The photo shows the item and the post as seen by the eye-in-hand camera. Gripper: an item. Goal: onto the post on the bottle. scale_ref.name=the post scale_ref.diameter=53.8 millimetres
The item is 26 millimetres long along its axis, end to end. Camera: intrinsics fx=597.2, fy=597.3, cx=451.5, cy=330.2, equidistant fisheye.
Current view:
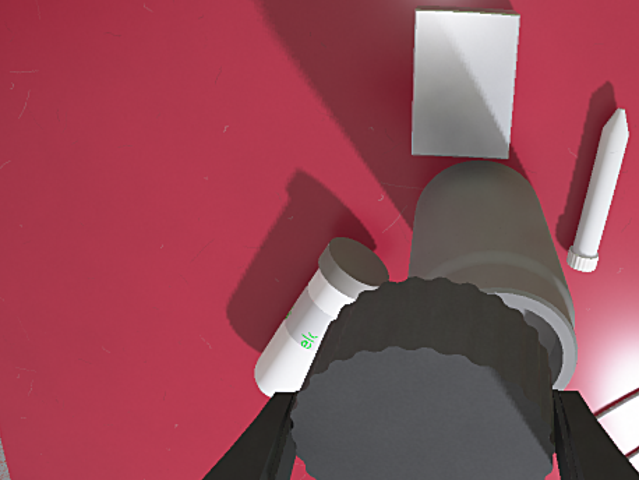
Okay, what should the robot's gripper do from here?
Tilt the item's tail end 5.9° to the right, pivoting on its leading end. Shift the item 16.6 mm to the right and 20.5 mm away from the viewer. Then slide it straight on.
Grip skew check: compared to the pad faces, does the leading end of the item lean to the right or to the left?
right
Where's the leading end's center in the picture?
[433, 377]
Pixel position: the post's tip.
[493, 363]
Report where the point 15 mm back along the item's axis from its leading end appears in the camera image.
[425, 419]
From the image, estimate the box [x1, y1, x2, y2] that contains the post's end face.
[410, 293, 575, 422]
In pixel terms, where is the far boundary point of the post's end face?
[493, 422]
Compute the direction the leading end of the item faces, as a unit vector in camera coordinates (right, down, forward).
[0.10, -0.58, 0.81]
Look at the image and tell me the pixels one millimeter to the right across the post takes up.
3.2
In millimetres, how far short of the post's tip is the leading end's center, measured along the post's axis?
30.4 mm
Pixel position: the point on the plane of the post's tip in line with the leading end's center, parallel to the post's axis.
[435, 310]
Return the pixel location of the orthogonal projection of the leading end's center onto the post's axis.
[499, 433]
